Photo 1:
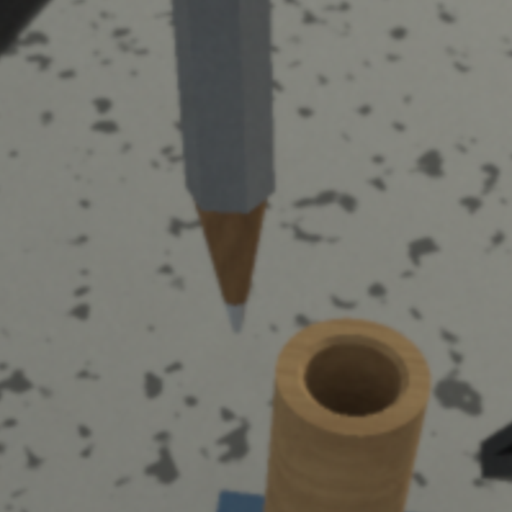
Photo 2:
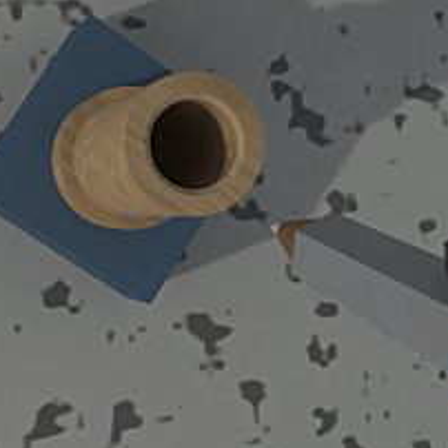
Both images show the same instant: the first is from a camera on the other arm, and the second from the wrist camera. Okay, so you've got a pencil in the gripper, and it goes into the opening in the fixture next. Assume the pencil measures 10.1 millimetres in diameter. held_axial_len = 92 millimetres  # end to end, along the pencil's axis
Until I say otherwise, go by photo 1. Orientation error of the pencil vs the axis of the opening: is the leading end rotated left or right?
right
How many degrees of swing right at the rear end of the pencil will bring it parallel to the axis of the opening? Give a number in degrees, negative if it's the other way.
5
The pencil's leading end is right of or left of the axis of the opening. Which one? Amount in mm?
14.6 mm left
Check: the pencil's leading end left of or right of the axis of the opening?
left
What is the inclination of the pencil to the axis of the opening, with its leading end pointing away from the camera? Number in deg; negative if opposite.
-7
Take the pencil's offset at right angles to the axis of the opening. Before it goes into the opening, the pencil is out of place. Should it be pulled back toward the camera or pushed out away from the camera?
Pulled back
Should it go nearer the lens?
Yes
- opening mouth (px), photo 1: x=353, y=374
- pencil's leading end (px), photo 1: x=237, y=330
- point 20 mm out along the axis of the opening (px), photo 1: x=371, y=253
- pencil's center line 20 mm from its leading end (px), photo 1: x=230, y=190
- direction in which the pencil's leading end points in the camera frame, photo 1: [0.01, 0.71, 0.70]
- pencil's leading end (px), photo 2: x=275, y=226
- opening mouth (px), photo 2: x=195, y=143
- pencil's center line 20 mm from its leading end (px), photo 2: x=328, y=253
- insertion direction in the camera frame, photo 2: [-0.31, -0.02, 0.95]
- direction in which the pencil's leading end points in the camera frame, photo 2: [-0.31, -0.17, 0.94]
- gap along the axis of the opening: 1.7 mm
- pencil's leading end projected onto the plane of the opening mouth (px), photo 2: x=271, y=226
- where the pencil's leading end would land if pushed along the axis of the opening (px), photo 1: x=236, y=340
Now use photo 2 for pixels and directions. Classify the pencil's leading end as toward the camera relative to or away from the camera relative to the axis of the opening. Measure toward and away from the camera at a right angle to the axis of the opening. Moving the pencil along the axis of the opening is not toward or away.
away
